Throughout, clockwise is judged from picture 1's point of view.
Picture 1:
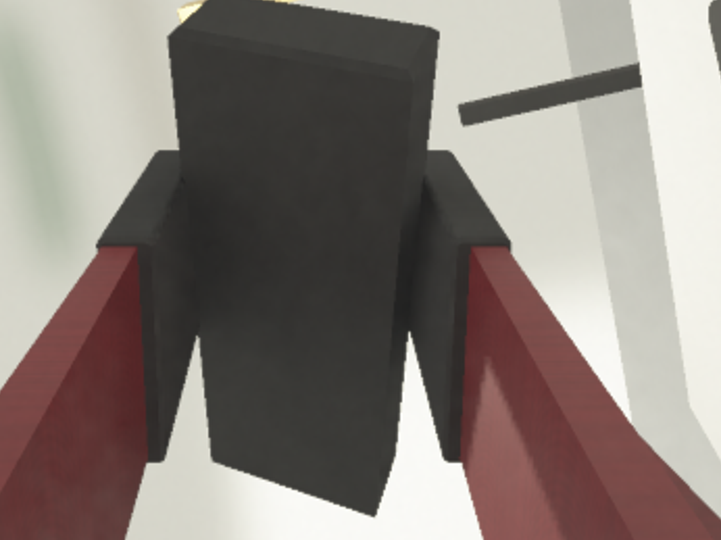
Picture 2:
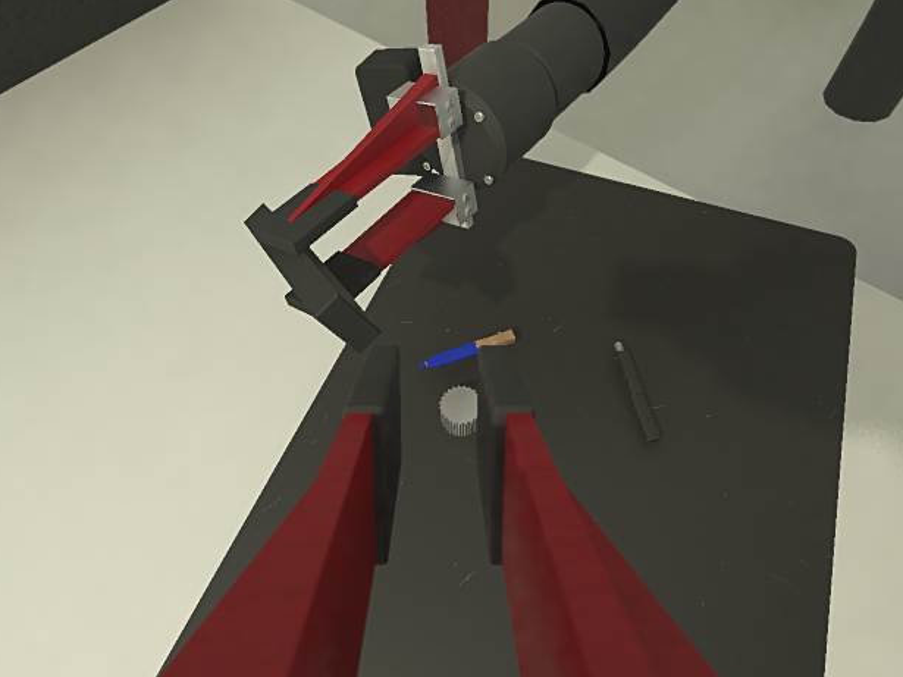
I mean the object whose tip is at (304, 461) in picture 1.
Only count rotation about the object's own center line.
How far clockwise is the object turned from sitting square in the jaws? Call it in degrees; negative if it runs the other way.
20.7
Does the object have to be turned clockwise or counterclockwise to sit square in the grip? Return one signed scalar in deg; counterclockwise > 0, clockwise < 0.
20.7
